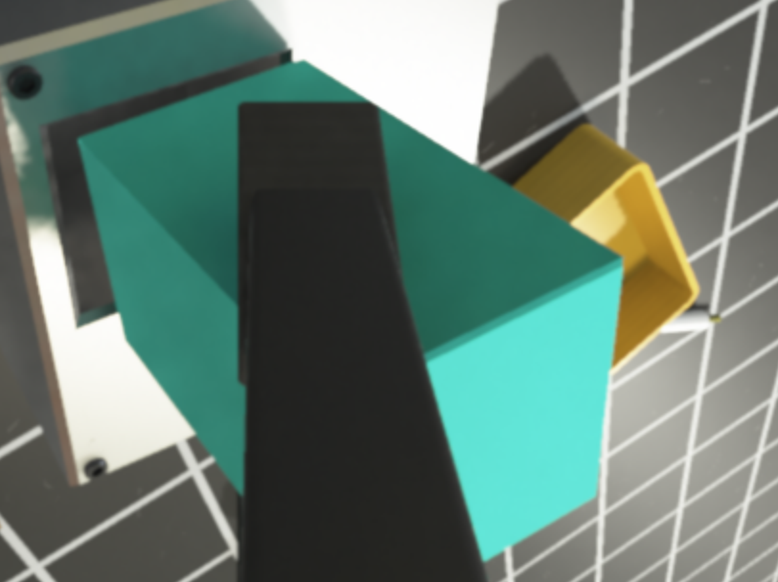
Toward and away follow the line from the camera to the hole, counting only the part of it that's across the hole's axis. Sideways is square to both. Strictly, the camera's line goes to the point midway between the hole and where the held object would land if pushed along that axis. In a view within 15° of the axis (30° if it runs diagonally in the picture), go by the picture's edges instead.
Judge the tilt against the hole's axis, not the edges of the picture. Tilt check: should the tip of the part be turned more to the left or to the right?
right
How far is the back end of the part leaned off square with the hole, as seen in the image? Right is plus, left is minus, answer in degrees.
5°
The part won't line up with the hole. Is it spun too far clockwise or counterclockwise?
It's spun 2° too far counterclockwise.
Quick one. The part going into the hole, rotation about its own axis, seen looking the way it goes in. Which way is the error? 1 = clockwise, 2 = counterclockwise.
2
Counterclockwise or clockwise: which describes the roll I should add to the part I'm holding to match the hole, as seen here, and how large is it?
Clockwise, 2°.
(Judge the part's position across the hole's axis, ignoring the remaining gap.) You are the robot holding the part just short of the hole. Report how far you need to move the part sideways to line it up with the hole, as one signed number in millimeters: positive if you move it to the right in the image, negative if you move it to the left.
-3.3 mm
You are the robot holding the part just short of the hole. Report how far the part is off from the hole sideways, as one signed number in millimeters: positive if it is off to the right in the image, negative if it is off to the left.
+3.3 mm
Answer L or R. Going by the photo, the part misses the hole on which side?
R
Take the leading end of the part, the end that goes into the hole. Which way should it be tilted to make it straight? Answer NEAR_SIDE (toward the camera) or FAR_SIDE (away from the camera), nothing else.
NEAR_SIDE
